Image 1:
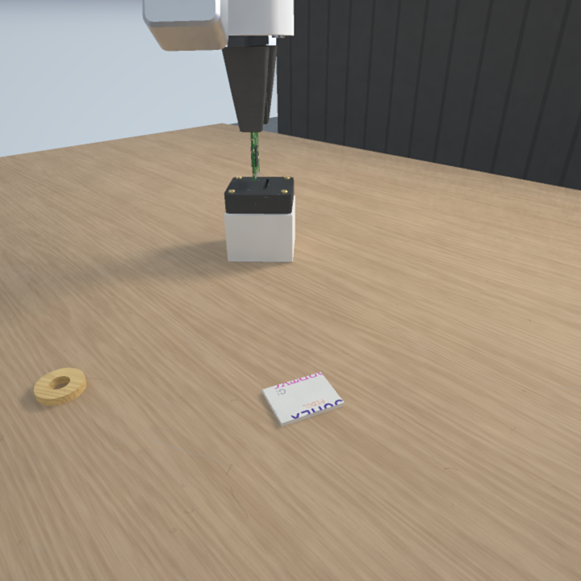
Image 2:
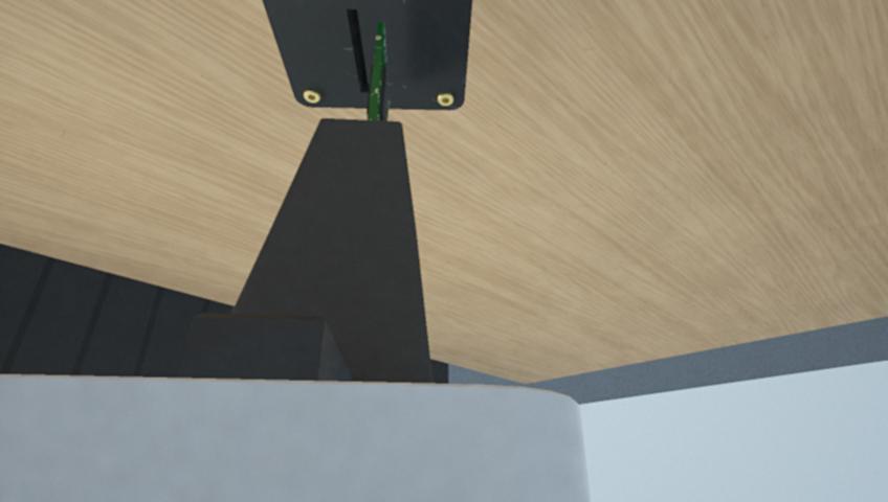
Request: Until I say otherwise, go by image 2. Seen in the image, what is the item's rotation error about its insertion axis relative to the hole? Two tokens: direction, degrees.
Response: clockwise 2

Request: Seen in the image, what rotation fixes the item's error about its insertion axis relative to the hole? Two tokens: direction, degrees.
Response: anticlockwise 2

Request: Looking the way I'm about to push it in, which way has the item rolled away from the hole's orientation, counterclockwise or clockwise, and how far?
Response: Clockwise, 2°.

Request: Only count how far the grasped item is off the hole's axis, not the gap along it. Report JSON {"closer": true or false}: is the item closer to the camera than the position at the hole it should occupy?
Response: {"closer": true}

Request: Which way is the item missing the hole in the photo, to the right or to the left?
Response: It's missing it to the right.

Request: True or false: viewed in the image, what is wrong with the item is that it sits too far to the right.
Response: True

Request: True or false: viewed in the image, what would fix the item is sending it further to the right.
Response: False
